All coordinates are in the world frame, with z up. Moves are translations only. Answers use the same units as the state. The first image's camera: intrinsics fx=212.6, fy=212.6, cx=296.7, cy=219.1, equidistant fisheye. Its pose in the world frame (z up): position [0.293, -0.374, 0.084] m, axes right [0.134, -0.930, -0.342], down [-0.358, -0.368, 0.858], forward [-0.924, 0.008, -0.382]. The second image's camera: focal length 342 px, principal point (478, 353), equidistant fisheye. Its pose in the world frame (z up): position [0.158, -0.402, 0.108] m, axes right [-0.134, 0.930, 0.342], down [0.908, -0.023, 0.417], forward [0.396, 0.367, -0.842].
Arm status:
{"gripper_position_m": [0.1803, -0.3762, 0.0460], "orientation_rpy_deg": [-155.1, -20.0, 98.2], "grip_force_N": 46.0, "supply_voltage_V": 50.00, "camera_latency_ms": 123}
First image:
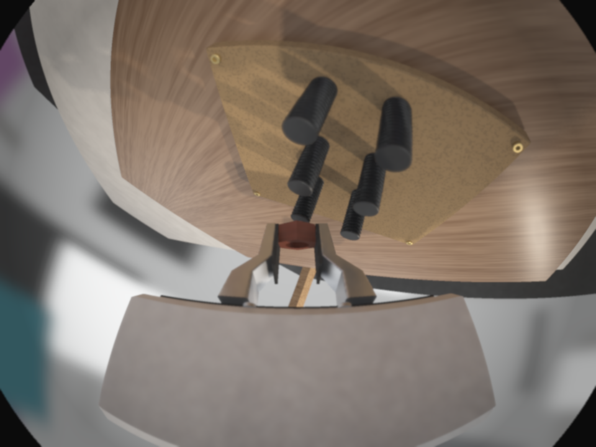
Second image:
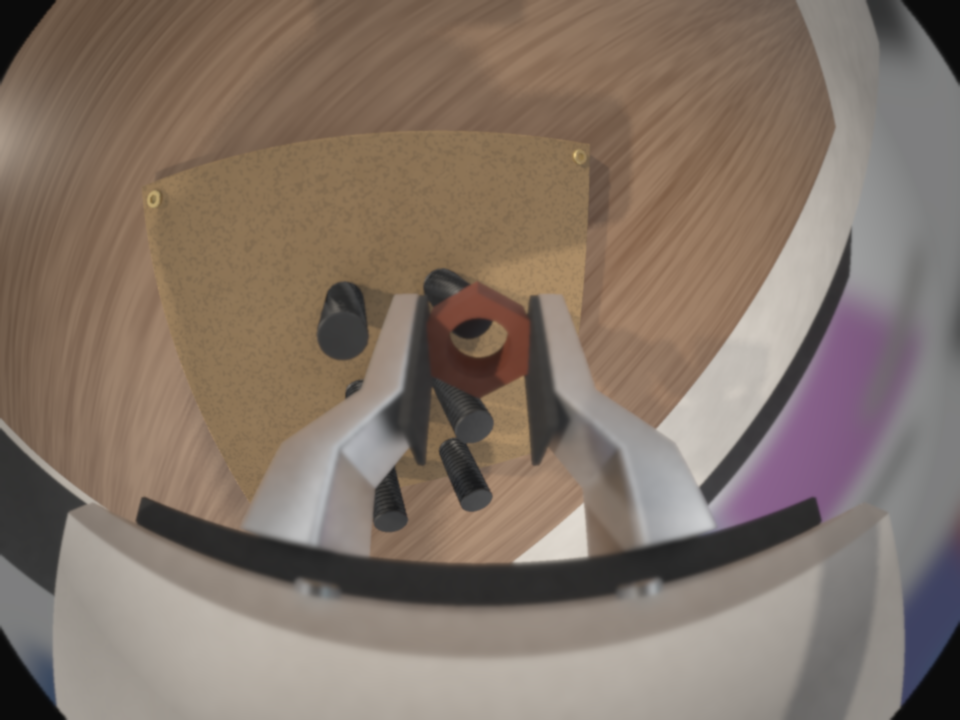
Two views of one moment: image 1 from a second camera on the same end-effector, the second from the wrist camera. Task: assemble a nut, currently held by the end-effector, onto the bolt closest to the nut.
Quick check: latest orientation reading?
[-155.1, -20.0, 98.2]
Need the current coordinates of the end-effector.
[0.1803, -0.3762, 0.0460]
